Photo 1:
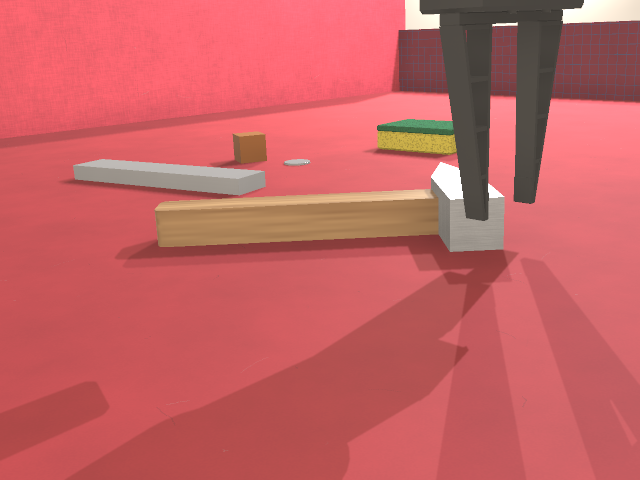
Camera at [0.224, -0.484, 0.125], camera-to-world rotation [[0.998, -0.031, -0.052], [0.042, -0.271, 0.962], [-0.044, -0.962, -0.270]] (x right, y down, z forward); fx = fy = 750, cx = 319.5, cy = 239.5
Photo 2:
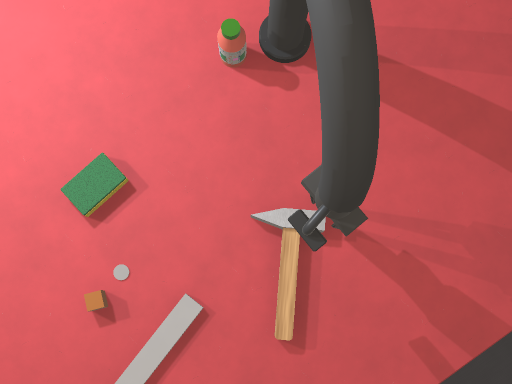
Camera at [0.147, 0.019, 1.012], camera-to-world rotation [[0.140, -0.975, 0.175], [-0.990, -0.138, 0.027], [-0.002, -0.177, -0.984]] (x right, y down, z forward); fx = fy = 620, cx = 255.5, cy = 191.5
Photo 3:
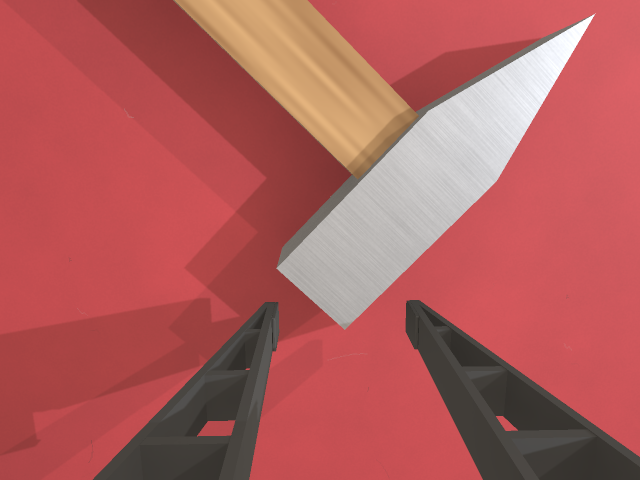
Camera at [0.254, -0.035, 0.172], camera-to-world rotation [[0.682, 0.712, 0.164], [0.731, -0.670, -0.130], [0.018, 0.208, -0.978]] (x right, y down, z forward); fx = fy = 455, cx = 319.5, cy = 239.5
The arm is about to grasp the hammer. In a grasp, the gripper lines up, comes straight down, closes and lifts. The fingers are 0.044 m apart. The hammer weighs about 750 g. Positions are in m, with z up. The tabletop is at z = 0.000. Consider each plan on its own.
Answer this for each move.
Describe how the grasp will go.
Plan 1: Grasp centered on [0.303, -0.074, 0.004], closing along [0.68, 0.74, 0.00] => It slips out as the fingers close.
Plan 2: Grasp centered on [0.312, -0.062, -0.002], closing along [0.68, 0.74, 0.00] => A finger hits the table on the way in.
